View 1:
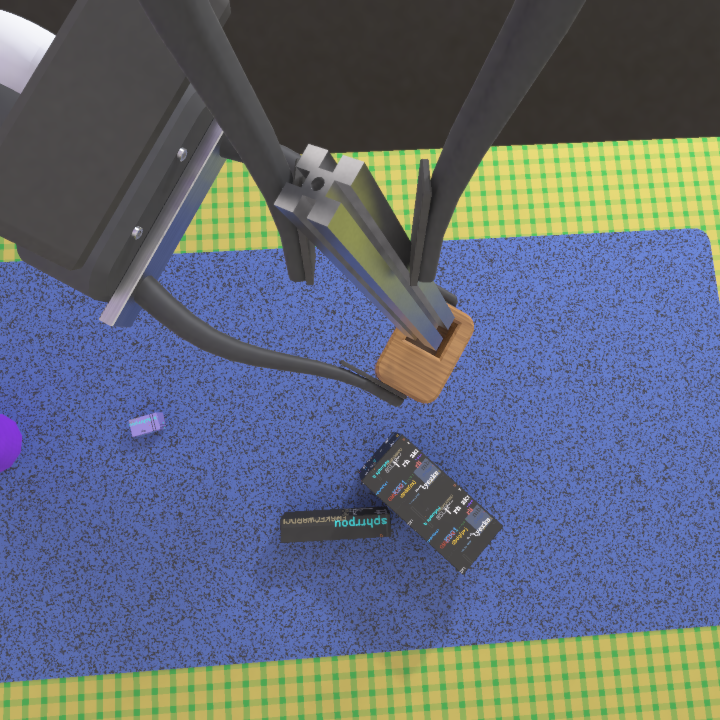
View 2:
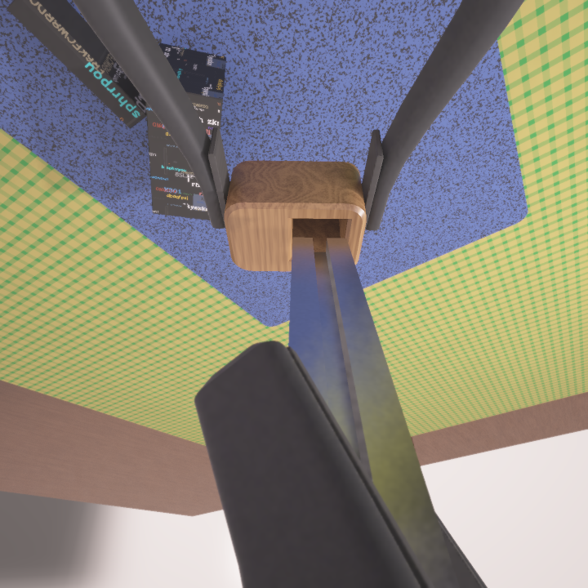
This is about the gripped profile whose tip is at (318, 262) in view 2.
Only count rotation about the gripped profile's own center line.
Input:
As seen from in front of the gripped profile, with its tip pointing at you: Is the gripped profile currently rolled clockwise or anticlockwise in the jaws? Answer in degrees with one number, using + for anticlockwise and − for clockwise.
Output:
+31.4

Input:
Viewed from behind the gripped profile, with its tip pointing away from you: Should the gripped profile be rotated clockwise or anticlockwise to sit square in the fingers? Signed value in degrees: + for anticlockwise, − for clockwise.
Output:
+31.4
